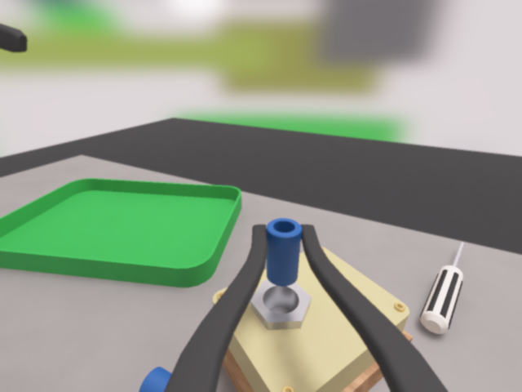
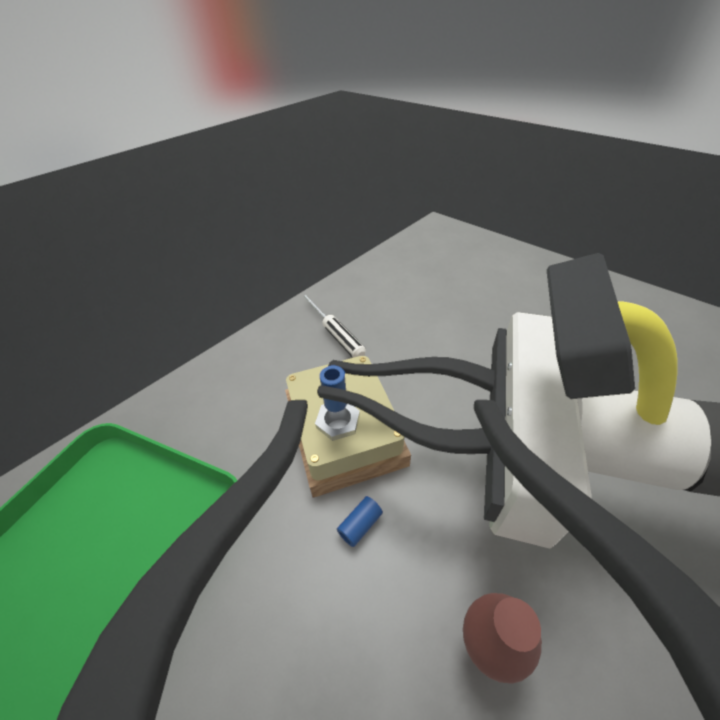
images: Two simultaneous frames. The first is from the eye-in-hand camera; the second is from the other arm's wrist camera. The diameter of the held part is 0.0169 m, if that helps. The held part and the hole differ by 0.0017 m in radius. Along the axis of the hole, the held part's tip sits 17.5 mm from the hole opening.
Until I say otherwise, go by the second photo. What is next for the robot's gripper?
It's lined up and straight, so slide it straight in.
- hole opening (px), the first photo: (280, 298)
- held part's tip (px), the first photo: (282, 274)
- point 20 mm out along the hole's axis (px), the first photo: (282, 271)
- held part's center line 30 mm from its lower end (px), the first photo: (284, 226)
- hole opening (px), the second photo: (337, 417)
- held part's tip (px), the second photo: (335, 402)
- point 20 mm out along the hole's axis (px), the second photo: (335, 400)
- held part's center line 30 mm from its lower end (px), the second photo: (332, 374)
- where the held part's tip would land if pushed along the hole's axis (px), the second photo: (337, 417)
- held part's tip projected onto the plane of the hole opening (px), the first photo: (280, 298)
